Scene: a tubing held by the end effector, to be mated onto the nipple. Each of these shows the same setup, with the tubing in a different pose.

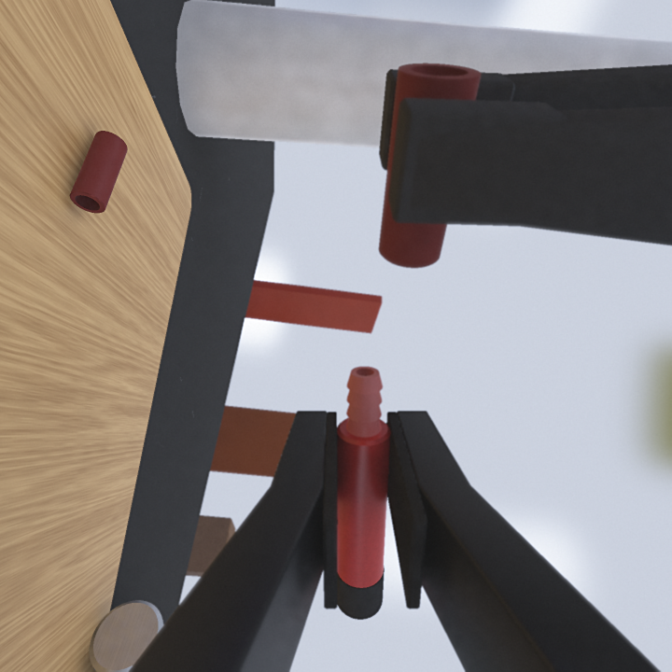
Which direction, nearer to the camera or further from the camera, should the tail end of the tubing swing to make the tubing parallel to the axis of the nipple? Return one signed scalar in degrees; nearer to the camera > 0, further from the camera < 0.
-21

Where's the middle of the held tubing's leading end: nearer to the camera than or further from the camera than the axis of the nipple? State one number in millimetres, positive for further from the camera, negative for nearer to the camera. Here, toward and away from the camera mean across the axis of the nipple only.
1
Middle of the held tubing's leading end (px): (408, 252)
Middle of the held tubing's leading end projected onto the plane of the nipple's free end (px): (401, 370)
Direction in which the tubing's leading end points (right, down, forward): [-0.03, 0.75, 0.67]

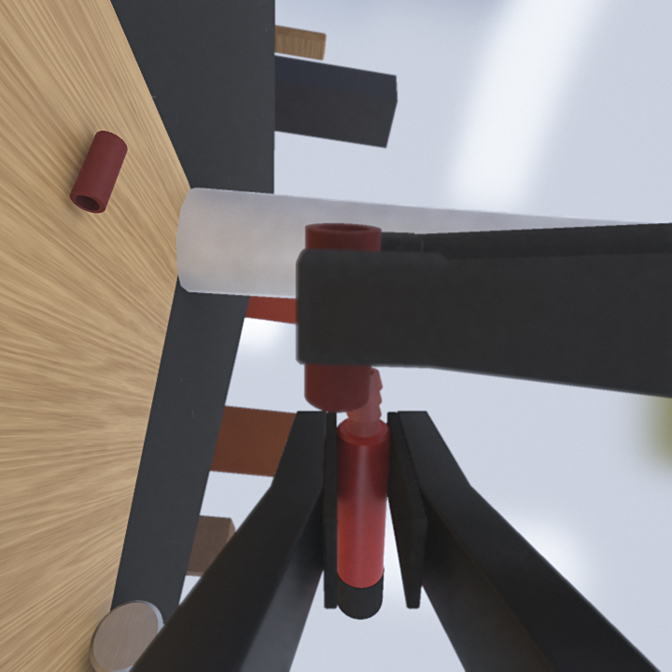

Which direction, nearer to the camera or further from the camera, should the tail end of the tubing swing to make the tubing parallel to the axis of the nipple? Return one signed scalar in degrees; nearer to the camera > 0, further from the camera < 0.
-2

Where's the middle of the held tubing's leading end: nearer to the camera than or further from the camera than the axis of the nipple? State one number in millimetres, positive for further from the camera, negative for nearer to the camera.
-12
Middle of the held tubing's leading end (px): (336, 396)
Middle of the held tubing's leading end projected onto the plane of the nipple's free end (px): (336, 401)
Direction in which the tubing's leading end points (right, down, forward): [-0.03, 0.93, 0.37]

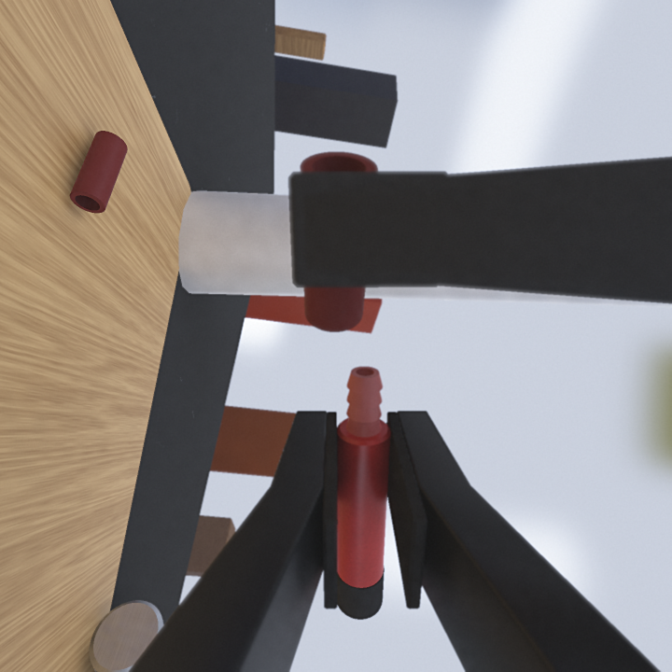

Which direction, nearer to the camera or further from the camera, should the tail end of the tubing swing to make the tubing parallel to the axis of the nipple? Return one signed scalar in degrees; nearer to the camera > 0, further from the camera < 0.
-25

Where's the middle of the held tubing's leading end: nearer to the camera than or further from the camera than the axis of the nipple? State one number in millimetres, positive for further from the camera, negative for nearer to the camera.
1
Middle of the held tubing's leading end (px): (333, 313)
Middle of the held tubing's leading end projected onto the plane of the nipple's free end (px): (333, 370)
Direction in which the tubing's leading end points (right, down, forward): [-0.03, 0.70, 0.71]

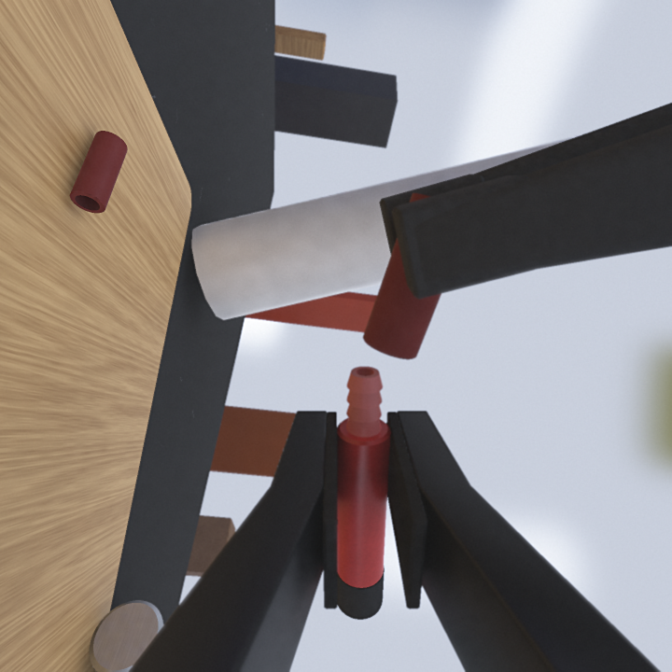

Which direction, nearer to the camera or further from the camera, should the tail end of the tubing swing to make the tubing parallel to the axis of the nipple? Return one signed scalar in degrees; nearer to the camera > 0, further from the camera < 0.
4

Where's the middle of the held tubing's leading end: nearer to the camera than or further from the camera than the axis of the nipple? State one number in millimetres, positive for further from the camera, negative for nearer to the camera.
1
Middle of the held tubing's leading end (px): (389, 347)
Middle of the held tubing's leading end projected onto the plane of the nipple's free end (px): (388, 371)
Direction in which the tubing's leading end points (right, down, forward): [-0.30, 0.91, 0.29]

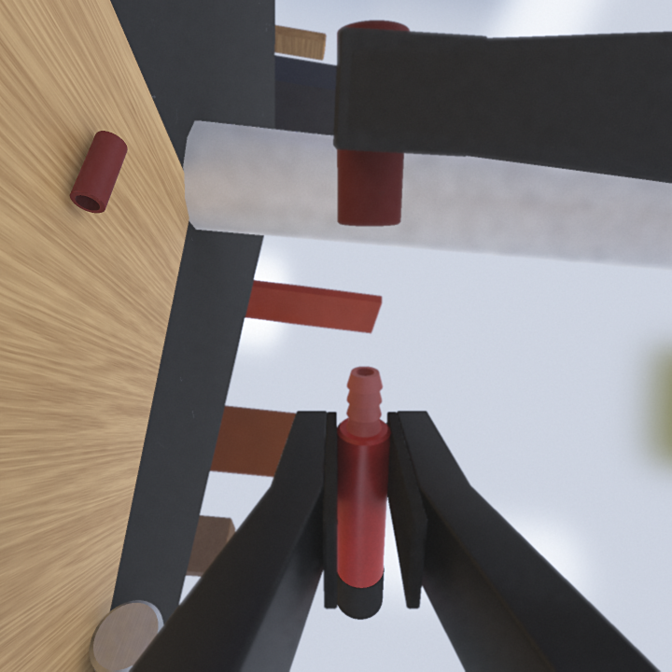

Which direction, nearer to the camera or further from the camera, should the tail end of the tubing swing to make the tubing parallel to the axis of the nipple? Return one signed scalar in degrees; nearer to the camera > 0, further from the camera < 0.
0

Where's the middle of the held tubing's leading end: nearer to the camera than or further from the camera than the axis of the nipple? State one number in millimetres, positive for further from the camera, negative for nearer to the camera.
0
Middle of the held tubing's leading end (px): (368, 223)
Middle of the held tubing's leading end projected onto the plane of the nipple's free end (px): (365, 371)
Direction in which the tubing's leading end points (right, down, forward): [0.00, 0.94, 0.34]

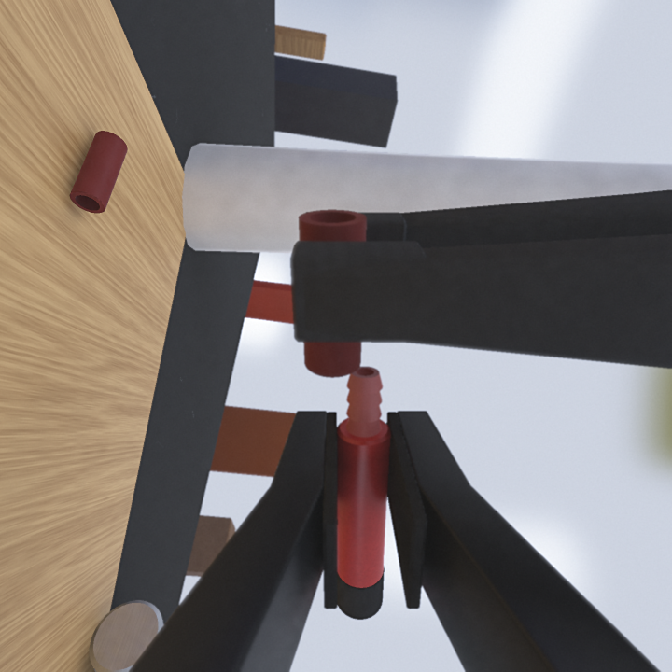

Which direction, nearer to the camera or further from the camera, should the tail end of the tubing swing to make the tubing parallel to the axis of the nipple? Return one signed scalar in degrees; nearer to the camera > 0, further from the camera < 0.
-9

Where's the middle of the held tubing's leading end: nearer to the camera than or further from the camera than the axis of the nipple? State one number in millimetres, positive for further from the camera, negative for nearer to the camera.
-1
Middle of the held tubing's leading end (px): (332, 362)
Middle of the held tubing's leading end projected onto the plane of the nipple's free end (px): (332, 373)
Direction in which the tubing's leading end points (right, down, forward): [0.00, 0.87, 0.49]

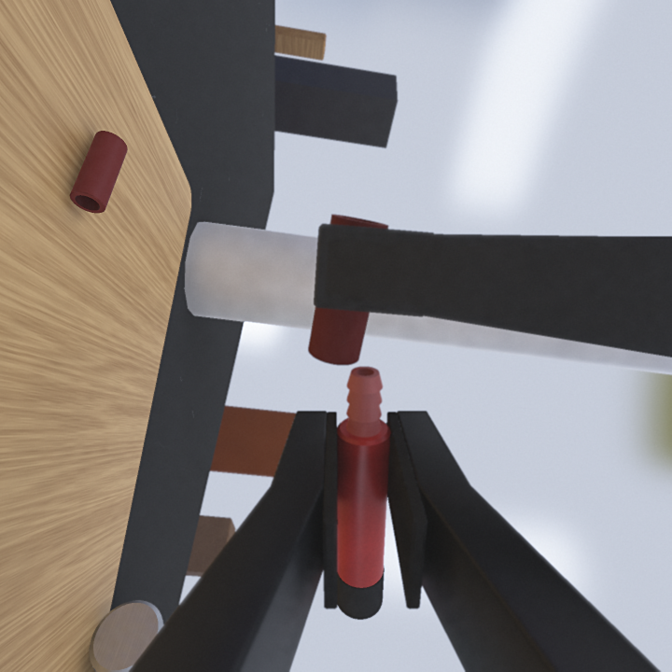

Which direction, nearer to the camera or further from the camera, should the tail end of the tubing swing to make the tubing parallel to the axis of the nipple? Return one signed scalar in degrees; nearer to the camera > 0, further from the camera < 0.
1

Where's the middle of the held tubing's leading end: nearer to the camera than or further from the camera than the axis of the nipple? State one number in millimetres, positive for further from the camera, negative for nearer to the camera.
6
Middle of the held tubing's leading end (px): (333, 354)
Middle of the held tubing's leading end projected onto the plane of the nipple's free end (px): (333, 359)
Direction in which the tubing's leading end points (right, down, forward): [-0.18, 0.93, 0.32]

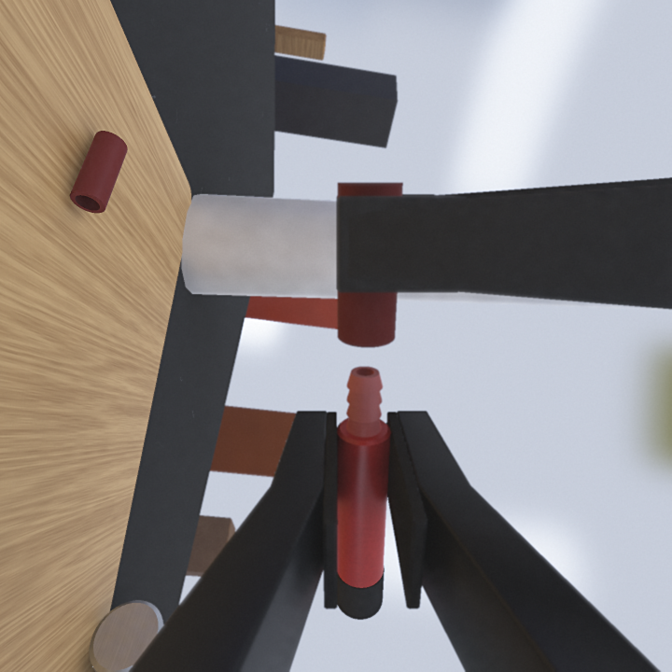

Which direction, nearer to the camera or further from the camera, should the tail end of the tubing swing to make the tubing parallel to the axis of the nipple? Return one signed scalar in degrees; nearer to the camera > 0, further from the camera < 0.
0

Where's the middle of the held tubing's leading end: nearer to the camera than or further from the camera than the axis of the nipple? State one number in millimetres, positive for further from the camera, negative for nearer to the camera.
0
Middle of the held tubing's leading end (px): (366, 337)
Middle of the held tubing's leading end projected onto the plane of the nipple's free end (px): (365, 371)
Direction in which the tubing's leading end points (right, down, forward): [0.00, 0.94, 0.34]
